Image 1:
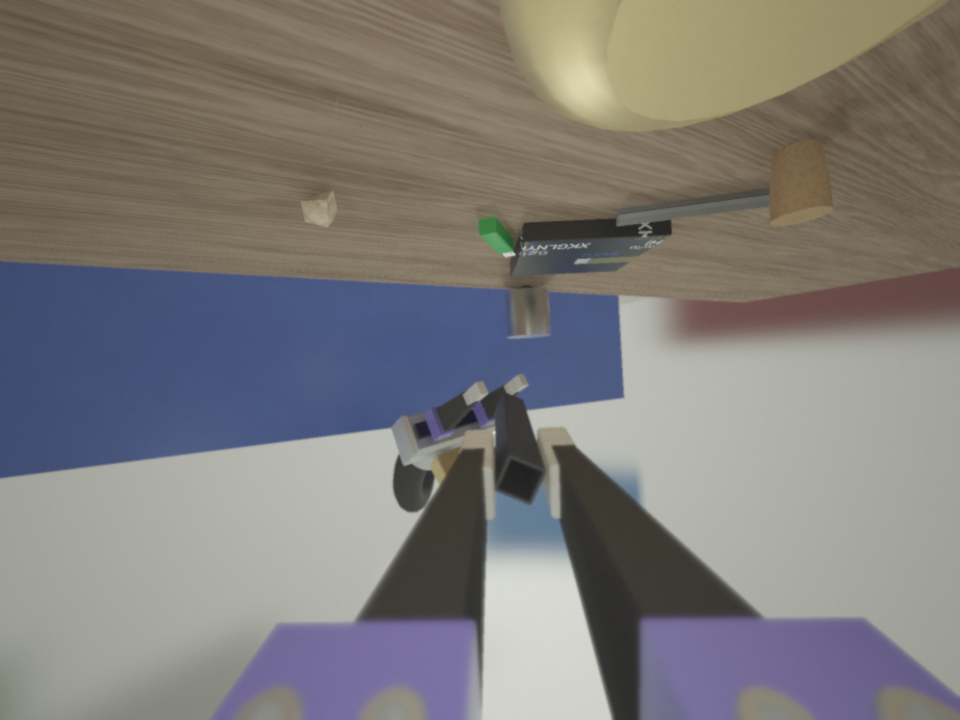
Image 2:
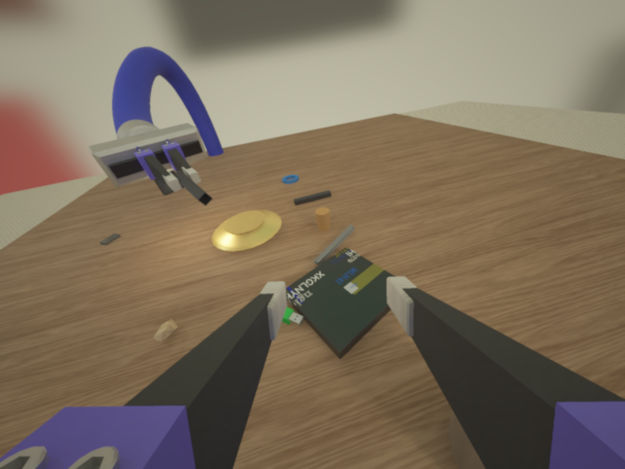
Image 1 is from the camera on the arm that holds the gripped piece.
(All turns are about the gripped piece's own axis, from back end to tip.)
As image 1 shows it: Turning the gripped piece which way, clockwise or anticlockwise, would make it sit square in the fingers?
Anticlockwise
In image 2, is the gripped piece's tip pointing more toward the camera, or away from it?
Toward
